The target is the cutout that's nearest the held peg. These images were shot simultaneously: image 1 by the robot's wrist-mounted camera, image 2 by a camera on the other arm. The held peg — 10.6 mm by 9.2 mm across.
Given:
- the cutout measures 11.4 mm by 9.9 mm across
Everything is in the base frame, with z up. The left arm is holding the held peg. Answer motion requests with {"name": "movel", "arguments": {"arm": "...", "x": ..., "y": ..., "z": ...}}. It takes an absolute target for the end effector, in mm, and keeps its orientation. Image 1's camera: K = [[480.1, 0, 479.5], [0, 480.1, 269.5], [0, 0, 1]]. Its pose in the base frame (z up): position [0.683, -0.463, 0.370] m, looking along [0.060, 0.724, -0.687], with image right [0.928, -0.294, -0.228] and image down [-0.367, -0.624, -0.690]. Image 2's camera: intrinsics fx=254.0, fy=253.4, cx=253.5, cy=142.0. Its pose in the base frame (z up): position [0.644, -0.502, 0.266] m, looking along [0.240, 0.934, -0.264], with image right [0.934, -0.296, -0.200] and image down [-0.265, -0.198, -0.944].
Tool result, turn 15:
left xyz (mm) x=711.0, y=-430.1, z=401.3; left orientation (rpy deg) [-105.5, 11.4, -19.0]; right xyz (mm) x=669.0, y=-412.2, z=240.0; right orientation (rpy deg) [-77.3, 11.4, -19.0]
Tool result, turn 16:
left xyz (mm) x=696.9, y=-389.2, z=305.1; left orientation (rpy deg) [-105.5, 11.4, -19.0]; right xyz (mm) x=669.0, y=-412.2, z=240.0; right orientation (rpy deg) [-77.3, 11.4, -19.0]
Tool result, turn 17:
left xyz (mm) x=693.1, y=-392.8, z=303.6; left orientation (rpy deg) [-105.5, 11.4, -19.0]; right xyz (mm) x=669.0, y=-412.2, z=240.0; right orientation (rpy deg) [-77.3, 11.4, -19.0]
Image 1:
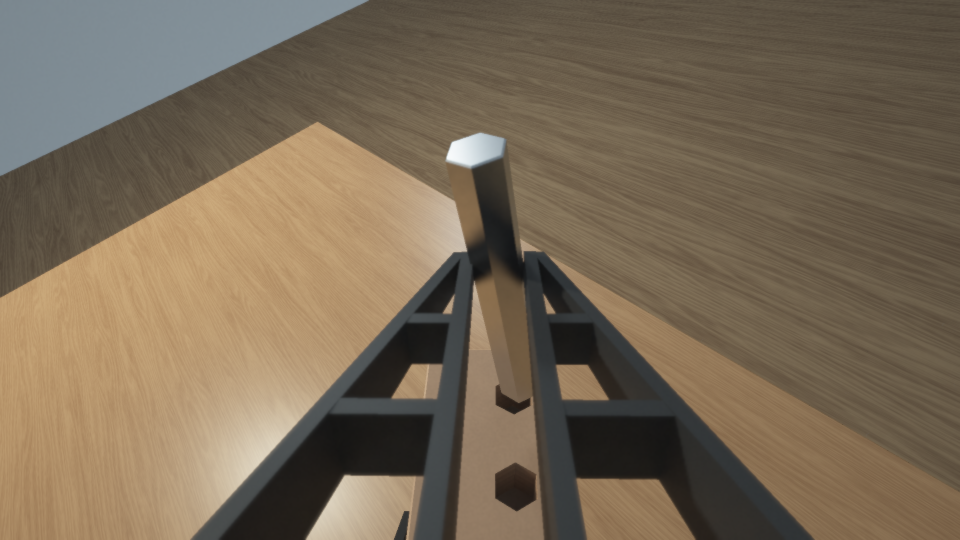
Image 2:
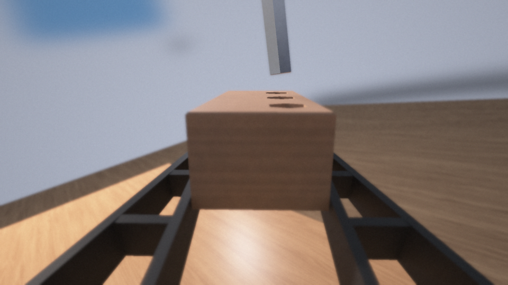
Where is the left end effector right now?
x=693.1, y=-392.8, z=303.6
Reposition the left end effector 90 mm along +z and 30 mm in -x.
{"name": "movel", "arguments": {"arm": "left", "x": 663.1, "y": -392.8, "z": 393.6}}
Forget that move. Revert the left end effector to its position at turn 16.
{"name": "movel", "arguments": {"arm": "left", "x": 696.9, "y": -389.2, "z": 305.1}}
